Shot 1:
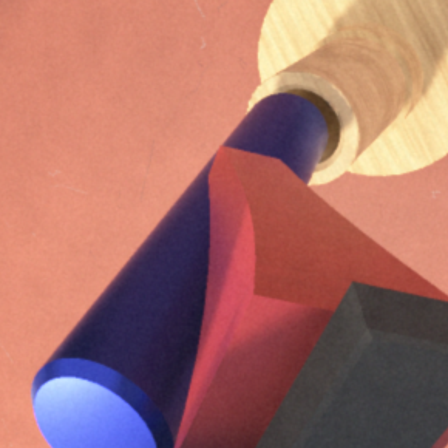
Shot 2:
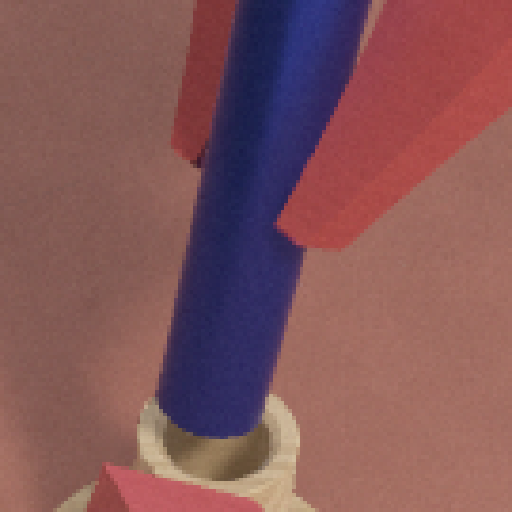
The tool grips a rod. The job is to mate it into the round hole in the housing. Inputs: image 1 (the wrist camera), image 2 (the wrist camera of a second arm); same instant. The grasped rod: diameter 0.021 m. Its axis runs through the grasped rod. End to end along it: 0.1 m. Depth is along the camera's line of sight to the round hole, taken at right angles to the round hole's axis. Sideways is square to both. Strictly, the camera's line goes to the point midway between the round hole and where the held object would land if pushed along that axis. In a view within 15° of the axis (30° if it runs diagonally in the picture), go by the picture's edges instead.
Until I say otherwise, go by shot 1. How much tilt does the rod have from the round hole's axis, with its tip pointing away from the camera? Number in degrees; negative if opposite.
+6
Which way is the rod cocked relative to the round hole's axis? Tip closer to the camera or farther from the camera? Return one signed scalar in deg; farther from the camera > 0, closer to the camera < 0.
+6
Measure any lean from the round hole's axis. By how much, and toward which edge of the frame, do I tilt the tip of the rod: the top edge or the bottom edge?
9° toward the bottom edge
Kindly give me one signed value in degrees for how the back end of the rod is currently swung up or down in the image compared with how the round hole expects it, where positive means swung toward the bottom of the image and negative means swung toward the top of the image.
+9°
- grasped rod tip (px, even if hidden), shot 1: (287, 129)
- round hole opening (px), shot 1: (299, 129)
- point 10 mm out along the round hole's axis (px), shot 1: (282, 142)
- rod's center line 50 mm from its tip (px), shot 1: (222, 231)
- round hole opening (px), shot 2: (217, 433)
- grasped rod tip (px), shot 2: (208, 408)
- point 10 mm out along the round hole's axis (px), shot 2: (220, 398)
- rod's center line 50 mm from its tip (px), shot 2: (259, 188)
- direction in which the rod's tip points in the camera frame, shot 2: [-0.10, 0.76, 0.65]
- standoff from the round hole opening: 6.4 mm
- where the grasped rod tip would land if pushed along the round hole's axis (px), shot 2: (206, 430)
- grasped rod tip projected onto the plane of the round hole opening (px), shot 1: (297, 121)
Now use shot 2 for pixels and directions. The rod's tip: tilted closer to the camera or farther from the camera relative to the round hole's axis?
closer
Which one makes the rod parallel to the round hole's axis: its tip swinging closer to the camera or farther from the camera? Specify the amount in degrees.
farther, 9°
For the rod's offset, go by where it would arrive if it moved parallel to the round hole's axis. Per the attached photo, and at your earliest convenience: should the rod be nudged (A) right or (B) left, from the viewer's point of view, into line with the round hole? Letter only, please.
A
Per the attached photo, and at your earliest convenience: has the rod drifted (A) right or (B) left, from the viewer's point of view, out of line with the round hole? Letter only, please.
B
